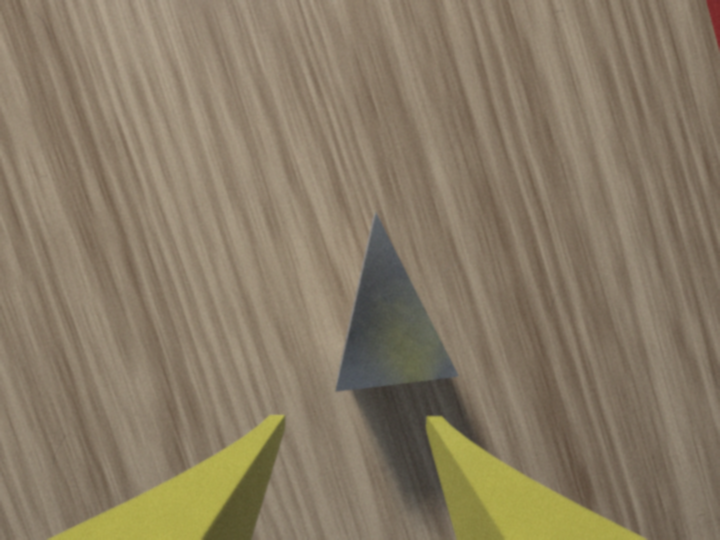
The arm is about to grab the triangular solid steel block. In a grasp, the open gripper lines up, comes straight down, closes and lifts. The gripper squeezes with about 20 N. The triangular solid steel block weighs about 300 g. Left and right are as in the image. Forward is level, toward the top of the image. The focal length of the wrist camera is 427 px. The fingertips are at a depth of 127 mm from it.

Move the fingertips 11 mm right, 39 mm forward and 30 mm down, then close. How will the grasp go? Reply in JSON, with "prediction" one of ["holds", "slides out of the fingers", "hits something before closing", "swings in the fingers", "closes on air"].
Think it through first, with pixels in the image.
Open fingertips: (328, 282) and (443, 283)
Their height above the table: 17 mm
Way in: clear.
The fingers overlap it by 15 mm from their tips.
Width at the pads: 20 mm
Once gripped, the pads press on it about 20° from head-on.
Weight: about 300 g
Center of mass: (386, 319), 14 mm horizontally from the middle of where it's gripped
The pads can hold that.
Answer: {"prediction": "holds"}
